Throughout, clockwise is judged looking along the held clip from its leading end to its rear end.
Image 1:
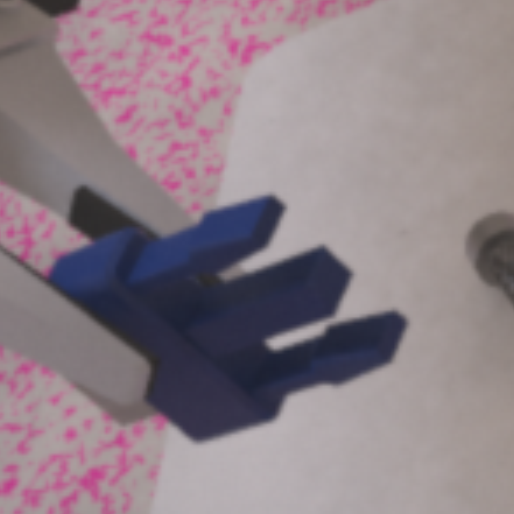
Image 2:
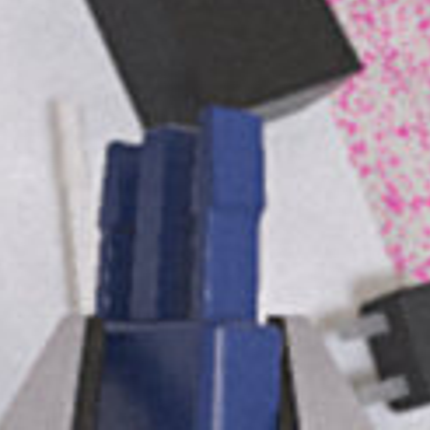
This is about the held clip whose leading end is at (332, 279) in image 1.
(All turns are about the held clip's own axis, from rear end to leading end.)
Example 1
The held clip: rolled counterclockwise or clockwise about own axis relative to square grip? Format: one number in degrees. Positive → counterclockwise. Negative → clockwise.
+31
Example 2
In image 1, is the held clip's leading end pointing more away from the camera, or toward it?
Toward
